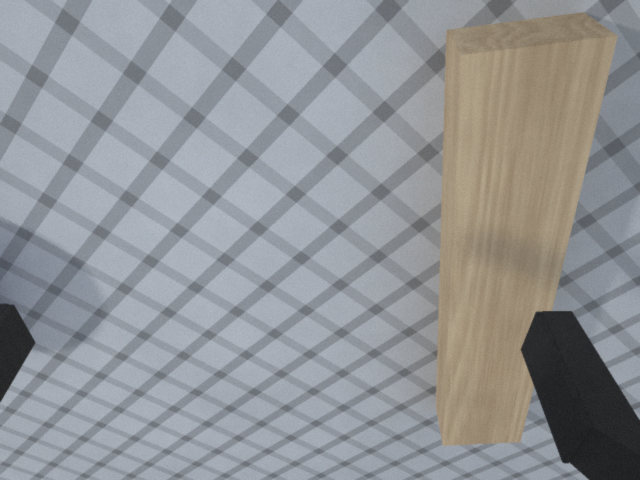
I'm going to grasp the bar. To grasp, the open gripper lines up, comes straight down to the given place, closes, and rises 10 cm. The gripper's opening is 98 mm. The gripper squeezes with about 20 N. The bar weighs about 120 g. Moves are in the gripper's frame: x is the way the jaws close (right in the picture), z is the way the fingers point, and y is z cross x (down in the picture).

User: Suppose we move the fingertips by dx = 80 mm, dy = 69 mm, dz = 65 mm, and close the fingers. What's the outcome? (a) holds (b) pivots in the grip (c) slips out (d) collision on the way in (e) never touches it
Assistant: e

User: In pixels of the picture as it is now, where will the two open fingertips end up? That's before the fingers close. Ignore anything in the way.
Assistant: (380, 315) and (637, 319)
